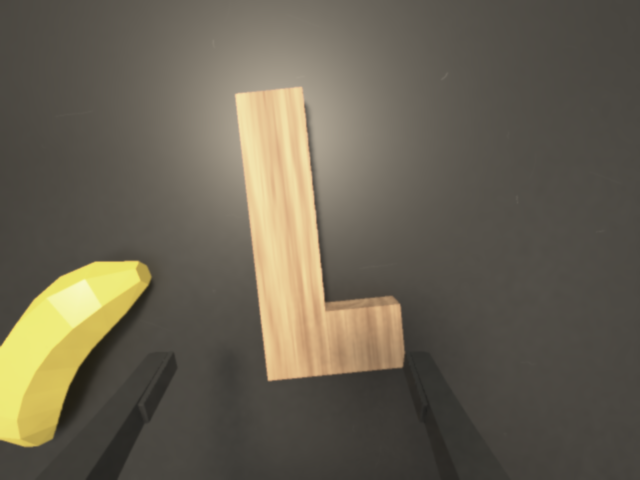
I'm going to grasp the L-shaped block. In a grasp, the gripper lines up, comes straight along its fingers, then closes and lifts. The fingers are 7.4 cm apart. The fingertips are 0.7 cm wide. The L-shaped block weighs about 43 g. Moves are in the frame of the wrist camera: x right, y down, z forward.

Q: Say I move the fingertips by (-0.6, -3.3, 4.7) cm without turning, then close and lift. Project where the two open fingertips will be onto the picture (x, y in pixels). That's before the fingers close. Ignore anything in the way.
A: (206, 252) and (365, 252)

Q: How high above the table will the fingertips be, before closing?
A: 0.7 cm

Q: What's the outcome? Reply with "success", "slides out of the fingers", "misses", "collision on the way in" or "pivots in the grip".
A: success

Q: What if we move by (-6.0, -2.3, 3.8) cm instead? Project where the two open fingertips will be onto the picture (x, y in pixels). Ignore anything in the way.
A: (77, 275) and (245, 274)
